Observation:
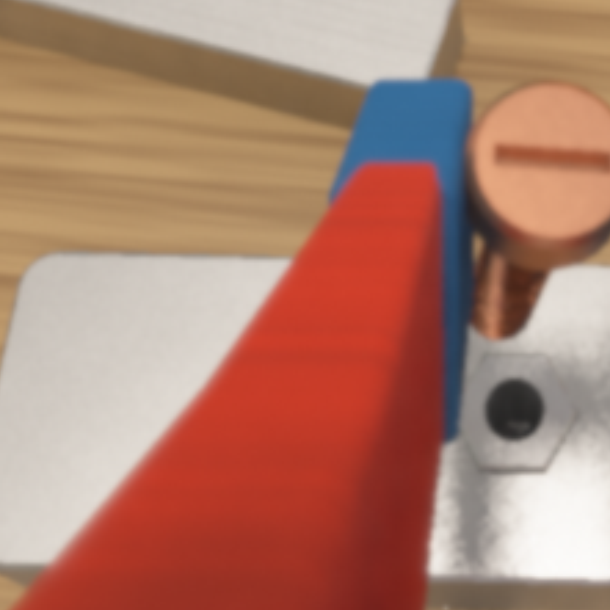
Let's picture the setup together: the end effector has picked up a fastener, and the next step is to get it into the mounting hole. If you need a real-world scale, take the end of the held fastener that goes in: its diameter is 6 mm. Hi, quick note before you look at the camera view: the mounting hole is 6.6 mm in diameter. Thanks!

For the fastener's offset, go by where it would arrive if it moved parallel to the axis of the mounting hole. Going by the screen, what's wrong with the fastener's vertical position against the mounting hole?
It's low
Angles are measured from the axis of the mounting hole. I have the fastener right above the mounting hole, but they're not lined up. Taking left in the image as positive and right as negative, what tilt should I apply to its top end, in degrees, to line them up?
7°
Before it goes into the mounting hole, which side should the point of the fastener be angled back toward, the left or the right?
It should be angled back toward the right.
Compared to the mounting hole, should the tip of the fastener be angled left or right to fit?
Right.
